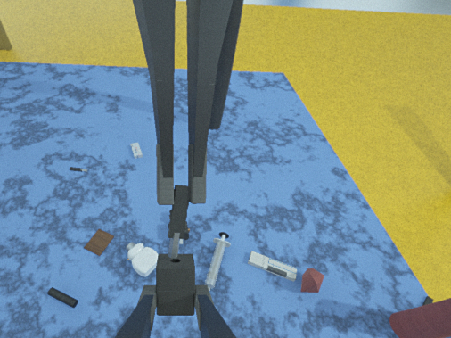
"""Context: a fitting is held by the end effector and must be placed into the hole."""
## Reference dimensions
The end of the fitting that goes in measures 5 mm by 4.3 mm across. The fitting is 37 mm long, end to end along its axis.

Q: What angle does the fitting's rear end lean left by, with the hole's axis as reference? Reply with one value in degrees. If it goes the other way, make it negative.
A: -8
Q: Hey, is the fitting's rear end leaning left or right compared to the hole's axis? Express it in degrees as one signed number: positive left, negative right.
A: -8
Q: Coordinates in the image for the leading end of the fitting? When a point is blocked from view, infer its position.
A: (172, 256)
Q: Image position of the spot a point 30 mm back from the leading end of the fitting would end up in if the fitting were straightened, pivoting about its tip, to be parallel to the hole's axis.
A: (172, 198)
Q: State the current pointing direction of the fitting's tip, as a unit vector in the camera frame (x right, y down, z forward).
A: [-0.14, 0.98, 0.16]
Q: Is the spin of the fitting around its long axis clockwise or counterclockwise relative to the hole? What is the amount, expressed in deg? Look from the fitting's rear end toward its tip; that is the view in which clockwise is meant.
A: Unclear from this view: probably between 12° clockwise and 36° counterclockwise. A closer look or another angle would help.
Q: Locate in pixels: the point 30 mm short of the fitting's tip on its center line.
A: (181, 198)
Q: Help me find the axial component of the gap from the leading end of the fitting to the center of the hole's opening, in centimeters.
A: 0.24 cm
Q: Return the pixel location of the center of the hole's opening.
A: (175, 260)
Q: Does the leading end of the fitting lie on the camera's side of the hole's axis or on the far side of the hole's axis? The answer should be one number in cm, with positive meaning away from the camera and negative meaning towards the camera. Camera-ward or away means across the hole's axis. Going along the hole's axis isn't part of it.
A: -0.01
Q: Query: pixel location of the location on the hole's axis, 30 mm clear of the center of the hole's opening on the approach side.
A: (175, 202)
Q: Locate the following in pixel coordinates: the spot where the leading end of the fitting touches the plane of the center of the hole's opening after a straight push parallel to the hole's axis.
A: (172, 260)
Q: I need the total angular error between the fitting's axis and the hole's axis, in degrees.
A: 8°
